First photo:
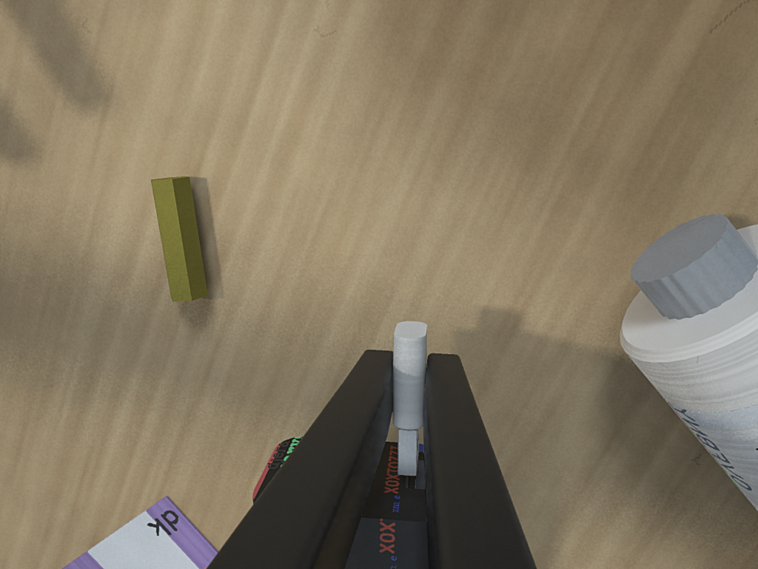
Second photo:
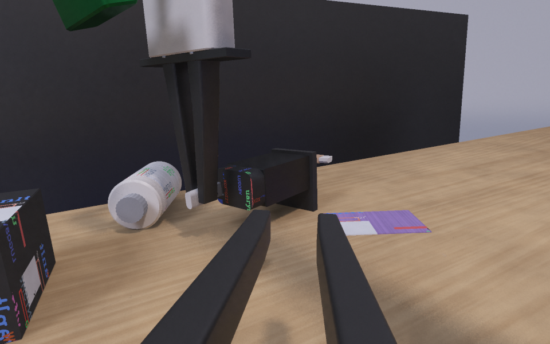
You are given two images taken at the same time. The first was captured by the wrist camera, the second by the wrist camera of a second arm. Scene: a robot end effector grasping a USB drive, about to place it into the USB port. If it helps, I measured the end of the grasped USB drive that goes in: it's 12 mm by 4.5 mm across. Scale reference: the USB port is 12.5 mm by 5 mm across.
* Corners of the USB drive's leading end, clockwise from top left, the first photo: [401, 451], [418, 452], [416, 476], [397, 475]
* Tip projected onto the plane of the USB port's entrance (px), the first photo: [408, 475]
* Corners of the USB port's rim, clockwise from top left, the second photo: [219, 181], [222, 182], [223, 195], [220, 194]
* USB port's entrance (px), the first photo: [416, 473]
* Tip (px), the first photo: [408, 463]
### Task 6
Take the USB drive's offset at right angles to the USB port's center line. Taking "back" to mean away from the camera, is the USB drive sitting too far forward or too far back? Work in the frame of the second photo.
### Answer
too far forward
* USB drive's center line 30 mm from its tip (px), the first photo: [410, 347]
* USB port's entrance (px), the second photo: [221, 188]
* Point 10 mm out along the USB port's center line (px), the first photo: [417, 437]
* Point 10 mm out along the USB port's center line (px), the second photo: [212, 191]
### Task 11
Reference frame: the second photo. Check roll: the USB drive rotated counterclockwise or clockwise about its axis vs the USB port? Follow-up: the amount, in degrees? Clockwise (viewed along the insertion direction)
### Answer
Clockwise, 1°
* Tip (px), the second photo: [219, 188]
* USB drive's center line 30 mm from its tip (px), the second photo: [192, 199]
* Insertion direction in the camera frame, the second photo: [0.64, -0.20, 0.74]
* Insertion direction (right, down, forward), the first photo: [-0.01, 0.97, 0.26]
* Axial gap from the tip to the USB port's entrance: 3.5 mm
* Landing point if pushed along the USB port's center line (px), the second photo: [222, 187]
